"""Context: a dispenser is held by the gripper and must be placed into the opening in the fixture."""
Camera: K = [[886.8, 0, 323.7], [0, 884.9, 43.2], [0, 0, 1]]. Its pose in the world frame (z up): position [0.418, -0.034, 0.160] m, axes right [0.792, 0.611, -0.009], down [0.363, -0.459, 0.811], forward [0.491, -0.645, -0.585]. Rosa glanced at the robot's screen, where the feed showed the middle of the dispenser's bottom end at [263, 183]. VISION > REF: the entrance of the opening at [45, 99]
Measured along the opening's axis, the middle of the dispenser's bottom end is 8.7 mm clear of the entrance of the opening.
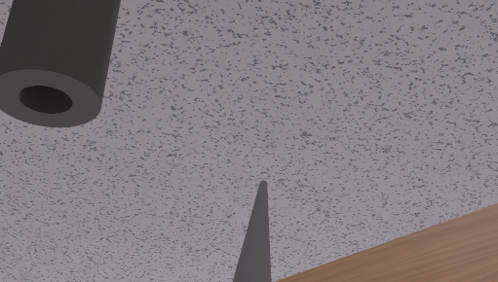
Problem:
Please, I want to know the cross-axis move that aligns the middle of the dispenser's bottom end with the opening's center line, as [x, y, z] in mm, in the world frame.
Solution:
[-37.0, -11.8, 0.0]
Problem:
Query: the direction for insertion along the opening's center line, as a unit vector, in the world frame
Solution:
[0.00, 0.00, -1.00]
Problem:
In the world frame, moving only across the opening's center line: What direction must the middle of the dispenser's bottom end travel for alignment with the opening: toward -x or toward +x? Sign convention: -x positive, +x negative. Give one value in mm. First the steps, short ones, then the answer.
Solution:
Move to the right ≈ -38.5 mm, along [0.90, 0.43, 0.00]
Move further from the camera ≈ -5.1 mm, along [0.43, -0.90, 0.00]
x: -38.5 × 0.9 + -5.1 × 0.43 = -36.8 mm
=> 36.8
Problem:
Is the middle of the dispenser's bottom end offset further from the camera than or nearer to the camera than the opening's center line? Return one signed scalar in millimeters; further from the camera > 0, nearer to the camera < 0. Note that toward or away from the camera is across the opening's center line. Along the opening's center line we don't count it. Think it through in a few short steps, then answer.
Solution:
Tip at [263, 183], opening at [45, 99]
Gap along the axis ≈ 8.7 mm
Pushed straight in, it lands at [265, 140]
Its miss has a component of 14.7 px further from the camera
Scale that way ≈ 2.88 px/mm
Offset = 14.7 / 2.88 = 5.1 mm
=> 5.1
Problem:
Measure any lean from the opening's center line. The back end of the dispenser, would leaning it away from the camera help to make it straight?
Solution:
Yes
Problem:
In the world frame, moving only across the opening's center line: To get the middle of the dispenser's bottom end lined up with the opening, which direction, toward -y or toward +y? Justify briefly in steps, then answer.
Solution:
Move to the right ≈ -38.5 mm, along [0.90, 0.43, 0.00]
Move further from the camera ≈ -5.1 mm, along [0.43, -0.90, 0.00]
y: -38.5 × 0.43 + -5.1 × -0.9 = -12.0 mm
=> -y
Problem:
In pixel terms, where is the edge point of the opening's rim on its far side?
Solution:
[46, 113]
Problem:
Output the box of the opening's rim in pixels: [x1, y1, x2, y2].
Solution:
[18, 85, 72, 113]
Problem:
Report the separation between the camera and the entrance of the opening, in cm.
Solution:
15.7 cm
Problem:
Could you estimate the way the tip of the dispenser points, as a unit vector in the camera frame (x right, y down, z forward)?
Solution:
[-0.01, -0.35, 0.94]
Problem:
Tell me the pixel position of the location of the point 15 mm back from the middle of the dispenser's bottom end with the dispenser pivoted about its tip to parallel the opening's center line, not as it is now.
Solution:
[259, 265]
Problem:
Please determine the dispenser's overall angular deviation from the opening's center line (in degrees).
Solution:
34°
